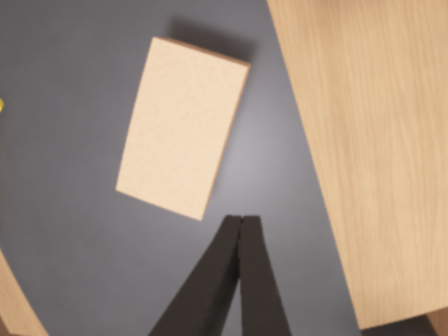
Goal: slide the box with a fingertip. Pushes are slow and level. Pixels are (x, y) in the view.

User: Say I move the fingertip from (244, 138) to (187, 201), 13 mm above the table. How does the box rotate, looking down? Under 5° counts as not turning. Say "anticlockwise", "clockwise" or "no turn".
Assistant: clockwise
